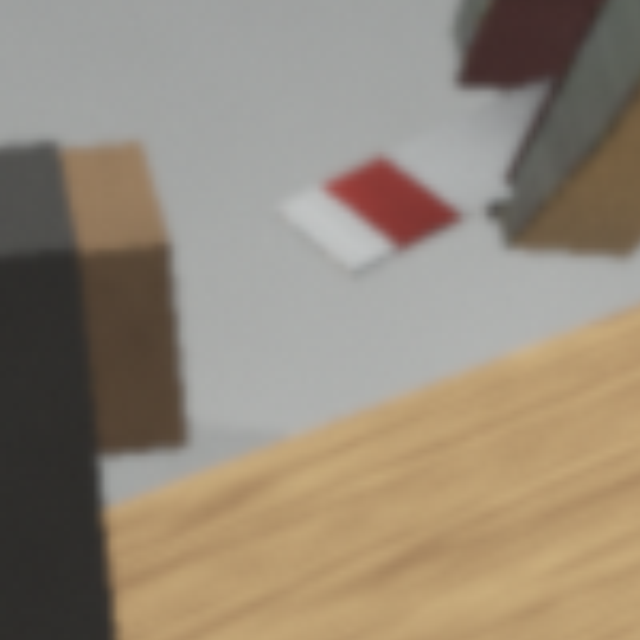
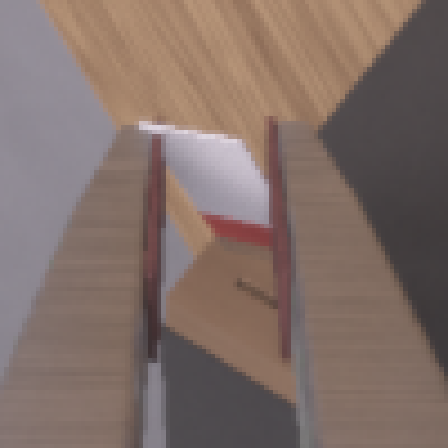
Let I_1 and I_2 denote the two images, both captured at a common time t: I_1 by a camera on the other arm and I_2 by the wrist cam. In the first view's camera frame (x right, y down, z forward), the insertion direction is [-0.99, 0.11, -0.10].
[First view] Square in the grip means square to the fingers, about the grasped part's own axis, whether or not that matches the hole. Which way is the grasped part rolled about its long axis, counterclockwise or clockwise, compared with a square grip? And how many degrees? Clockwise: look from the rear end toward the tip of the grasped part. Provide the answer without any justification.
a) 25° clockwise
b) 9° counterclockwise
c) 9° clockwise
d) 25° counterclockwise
a
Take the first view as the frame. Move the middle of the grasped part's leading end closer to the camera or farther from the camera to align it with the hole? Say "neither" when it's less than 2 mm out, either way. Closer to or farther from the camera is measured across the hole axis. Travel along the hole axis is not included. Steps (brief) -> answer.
The first view: tip at (312, 242), hole at (164, 287)
The second view: tip at (273, 259), hole at (286, 308)
Let g be the gap along the axis, d the offset away from the first view's camera, and s the offset downward in the first view
s ≈ -2.3 mm
In the first view it looks 11.8 mm out along the axis: 1.0 g - 0.05 d = 11.8
In the second view it looks -1.9 mm across the axis (right is positive): -0.69 d + 0.73 s = -1.9
Solving: g = 11.8 mm, d = 0.3 mm
=> neither
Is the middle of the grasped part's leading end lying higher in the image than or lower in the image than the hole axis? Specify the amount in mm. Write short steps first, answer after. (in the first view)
Tip at (312, 242), hole at (164, 287)
Gap along the axis ≈ 11.9 mm
Pushed straight in, it lands at (161, 257)
Its miss has a component of 29.5 px up in the image
Scale that way ≈ 12.88 px/mm
Offset = 29.5 / 12.88 = 2.3 mm
=> higher, 2.3 mm
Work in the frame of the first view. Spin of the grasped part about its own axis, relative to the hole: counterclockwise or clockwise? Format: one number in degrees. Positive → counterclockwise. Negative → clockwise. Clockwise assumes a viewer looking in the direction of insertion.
8
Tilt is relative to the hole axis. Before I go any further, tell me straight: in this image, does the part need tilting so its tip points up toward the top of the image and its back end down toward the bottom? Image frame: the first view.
Yes
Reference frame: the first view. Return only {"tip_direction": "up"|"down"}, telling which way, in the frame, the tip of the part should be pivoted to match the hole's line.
{"tip_direction": "up"}
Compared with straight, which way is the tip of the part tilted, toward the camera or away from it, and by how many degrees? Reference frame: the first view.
Toward the camera, 9°
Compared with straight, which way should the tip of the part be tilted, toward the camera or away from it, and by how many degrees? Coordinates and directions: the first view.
Away from the camera, 9°
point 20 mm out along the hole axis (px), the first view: (418, 260)
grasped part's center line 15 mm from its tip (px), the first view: (476, 158)
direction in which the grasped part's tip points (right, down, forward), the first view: [-0.87, 0.45, -0.22]
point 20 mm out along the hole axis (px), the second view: (289, 212)
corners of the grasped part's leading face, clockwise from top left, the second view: (227, 246), (323, 269), (322, 273), (225, 250)
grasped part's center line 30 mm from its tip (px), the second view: (189, 133)
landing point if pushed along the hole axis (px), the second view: (272, 315)
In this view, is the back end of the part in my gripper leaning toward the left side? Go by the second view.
Yes
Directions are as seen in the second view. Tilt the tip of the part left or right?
Left
